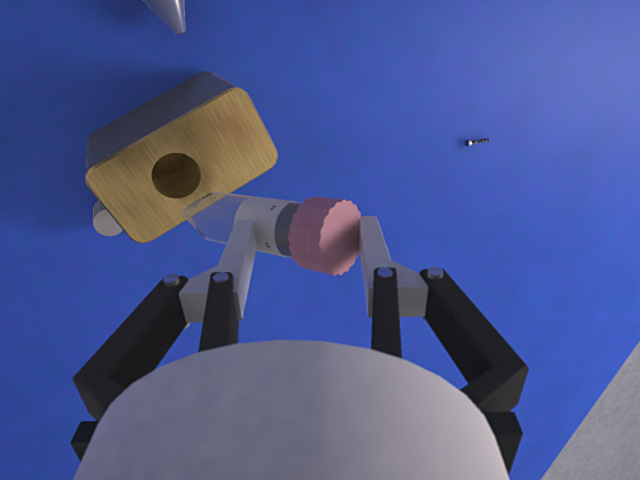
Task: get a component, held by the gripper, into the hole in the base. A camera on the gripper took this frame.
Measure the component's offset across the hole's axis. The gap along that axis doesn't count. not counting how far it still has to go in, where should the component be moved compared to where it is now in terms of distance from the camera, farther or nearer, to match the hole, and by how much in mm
nearer, 14 mm

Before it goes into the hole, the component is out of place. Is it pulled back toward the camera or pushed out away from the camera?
Pushed out

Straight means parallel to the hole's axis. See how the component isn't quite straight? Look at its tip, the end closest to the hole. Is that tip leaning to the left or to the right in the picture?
Left

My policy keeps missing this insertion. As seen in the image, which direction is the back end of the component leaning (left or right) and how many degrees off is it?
Right, 30.6 degrees

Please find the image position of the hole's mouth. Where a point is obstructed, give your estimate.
(176, 176)

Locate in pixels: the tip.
(187, 211)

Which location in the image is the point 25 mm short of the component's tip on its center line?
(223, 217)

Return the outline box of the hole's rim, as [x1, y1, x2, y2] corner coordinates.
[151, 152, 200, 198]

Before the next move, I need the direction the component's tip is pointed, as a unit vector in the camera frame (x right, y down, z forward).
[-0.79, -0.14, 0.59]

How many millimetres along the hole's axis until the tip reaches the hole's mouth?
10 mm

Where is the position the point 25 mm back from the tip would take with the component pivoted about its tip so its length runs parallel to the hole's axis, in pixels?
(197, 233)

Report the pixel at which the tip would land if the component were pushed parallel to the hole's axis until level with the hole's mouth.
(183, 204)
